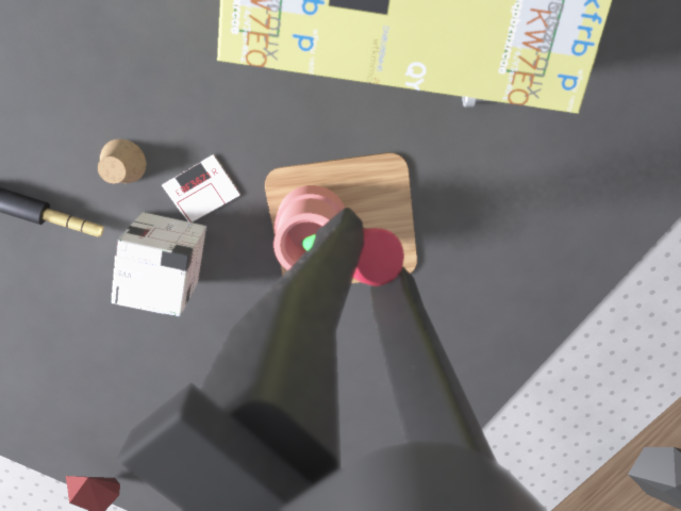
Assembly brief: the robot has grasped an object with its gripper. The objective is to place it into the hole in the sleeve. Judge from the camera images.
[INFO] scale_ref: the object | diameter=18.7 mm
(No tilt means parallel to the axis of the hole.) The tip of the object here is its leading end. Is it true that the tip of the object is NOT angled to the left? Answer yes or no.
no
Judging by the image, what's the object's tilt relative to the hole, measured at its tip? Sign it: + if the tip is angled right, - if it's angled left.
-17°
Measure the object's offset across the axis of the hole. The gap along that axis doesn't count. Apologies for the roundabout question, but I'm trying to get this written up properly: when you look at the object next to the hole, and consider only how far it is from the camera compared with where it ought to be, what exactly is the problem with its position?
It's too close to the camera
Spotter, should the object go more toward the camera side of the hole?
No
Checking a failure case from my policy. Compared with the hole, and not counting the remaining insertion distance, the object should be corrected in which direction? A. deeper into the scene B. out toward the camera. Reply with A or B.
A
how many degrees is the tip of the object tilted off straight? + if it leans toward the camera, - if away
-22°
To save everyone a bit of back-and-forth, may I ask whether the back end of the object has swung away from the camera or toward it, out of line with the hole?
Toward
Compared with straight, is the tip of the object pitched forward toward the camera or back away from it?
The tip is pitched back away from the camera.
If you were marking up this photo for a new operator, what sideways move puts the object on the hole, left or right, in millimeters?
Right, 3.1 mm
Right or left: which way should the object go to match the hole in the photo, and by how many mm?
Right, 3.1 mm
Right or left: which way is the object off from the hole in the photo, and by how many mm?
Left, 3.1 mm
